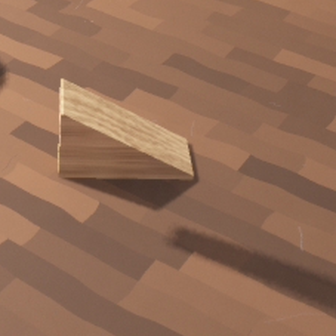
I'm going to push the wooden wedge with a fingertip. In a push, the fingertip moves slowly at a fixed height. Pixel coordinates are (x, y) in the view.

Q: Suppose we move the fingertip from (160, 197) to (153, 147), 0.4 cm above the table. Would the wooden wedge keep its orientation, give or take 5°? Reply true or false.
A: false

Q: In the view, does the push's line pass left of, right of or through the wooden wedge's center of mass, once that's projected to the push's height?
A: Right of it

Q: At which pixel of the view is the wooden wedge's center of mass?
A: (106, 138)
